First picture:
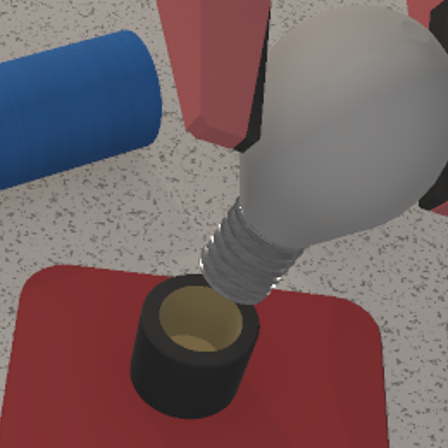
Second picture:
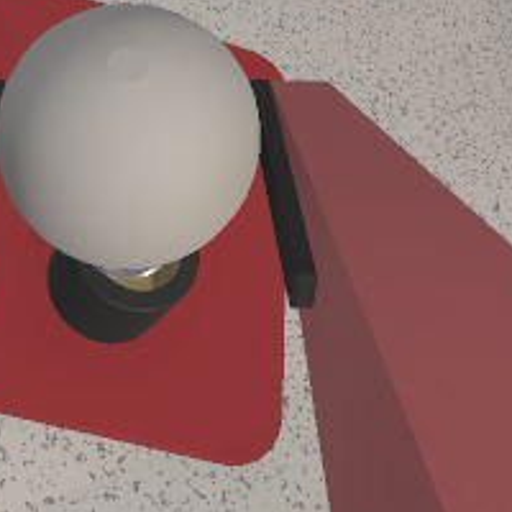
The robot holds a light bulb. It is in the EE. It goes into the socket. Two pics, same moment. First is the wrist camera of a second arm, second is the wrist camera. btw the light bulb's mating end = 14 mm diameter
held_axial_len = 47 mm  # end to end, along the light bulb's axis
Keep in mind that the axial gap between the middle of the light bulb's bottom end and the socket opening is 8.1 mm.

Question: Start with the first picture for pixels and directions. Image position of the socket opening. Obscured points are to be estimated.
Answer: (200,318)
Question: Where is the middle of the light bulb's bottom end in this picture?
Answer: (232,275)
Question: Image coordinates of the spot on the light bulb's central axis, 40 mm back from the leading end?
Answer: (381,76)
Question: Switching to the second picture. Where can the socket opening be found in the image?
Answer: (137,244)
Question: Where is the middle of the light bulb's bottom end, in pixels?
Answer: (127,236)
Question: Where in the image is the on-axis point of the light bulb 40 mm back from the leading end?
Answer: (127,98)
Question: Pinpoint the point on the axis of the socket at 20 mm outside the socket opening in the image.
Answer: (183,189)
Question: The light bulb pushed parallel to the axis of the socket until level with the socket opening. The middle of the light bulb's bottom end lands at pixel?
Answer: (111,257)
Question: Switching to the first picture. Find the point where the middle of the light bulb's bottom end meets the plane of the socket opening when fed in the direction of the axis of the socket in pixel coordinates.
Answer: (222,306)
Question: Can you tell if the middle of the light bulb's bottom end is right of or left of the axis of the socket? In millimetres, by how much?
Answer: right, 3.1 mm
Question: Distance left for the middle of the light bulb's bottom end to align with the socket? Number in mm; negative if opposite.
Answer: +3.1
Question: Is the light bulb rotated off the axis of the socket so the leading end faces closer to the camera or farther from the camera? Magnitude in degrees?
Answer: closer, 9°
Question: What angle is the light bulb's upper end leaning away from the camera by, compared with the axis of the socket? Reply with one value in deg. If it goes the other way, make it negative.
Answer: +9
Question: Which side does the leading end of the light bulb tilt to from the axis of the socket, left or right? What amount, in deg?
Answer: left, 16°
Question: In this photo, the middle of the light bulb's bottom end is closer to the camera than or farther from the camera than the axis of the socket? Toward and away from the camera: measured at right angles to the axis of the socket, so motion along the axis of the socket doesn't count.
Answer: farther
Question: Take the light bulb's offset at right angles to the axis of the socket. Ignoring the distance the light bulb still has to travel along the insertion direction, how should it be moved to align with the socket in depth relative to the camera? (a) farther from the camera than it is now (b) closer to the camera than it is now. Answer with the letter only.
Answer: b
